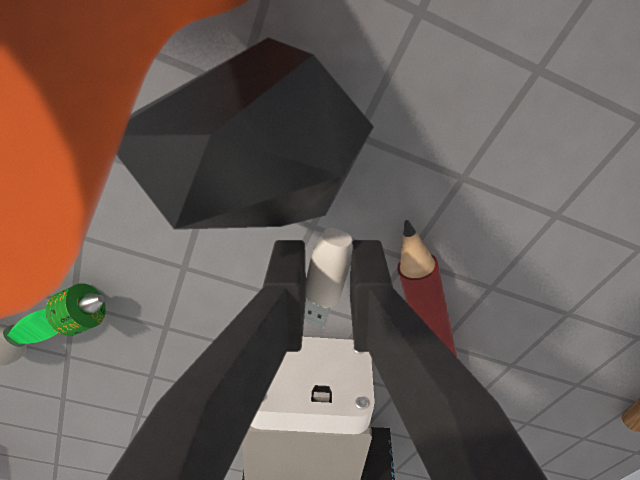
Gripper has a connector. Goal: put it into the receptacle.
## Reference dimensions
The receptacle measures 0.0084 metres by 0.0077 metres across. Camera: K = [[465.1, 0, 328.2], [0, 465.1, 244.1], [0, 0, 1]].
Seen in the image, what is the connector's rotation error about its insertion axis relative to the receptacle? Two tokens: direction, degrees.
clockwise 19

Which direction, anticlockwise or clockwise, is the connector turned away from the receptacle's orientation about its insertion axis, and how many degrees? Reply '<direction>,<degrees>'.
clockwise,19

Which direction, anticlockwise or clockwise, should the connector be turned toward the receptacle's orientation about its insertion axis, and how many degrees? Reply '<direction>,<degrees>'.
anticlockwise,19

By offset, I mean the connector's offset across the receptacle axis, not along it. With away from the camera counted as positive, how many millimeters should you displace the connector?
-1.4 mm

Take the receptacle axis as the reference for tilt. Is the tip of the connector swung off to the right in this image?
No.

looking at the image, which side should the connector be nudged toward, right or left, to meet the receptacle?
right

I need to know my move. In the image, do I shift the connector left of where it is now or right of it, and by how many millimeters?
Right of it, 5.5 mm
